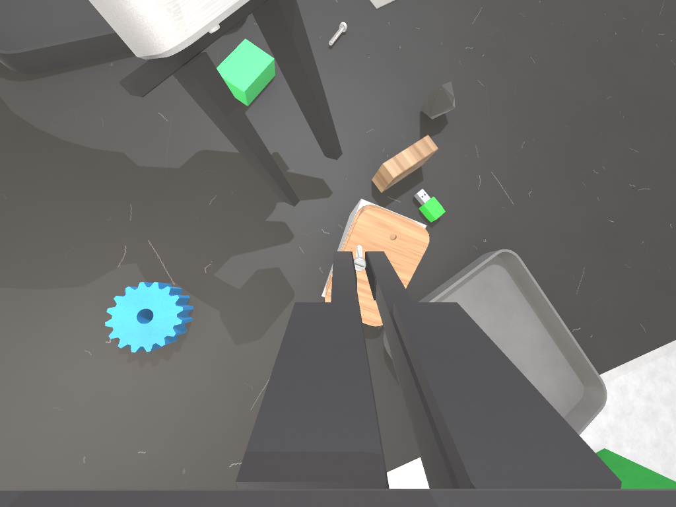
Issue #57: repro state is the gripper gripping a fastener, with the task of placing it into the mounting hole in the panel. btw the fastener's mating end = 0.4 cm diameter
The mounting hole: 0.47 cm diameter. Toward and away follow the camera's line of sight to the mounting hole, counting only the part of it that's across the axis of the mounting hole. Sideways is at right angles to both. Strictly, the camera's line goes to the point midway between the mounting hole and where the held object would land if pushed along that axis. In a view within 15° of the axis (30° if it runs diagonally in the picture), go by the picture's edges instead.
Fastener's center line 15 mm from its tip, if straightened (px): (361,254)
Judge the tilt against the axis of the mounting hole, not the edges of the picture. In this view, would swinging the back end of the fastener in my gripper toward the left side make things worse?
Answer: Yes
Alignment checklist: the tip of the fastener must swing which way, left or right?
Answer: left
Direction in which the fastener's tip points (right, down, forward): [0.07, -0.36, 0.93]
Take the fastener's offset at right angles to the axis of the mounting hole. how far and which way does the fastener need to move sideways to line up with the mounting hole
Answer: 23.1 mm right
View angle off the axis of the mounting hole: 18 deg
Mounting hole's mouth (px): (393,237)
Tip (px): (359,247)
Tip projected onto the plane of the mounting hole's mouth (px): (357,243)
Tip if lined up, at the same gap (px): (396,241)
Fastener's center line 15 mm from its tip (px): (359,256)
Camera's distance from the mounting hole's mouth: 18.2 cm
